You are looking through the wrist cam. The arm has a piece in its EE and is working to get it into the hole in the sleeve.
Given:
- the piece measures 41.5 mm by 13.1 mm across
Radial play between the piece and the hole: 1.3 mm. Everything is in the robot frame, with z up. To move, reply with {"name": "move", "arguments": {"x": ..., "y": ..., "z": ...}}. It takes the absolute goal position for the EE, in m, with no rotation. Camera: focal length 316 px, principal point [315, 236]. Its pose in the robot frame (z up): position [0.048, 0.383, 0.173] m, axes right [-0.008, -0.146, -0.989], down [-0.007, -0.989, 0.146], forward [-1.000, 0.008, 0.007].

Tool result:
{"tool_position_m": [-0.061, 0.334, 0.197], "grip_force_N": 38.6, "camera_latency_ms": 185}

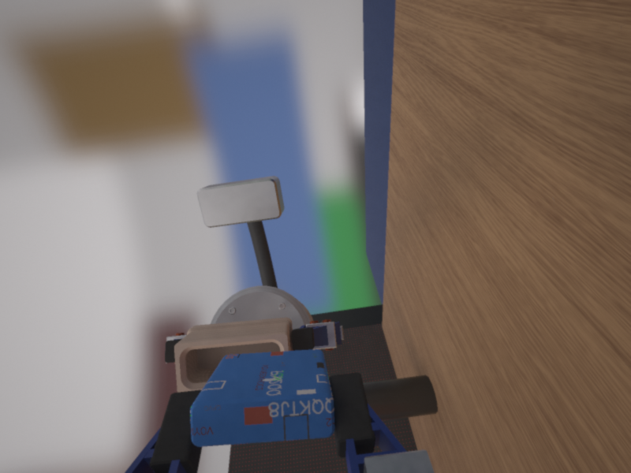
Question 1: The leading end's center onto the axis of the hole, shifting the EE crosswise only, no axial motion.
{"name": "move", "arguments": {"x": -0.060, "y": 0.332, "z": 0.218}}
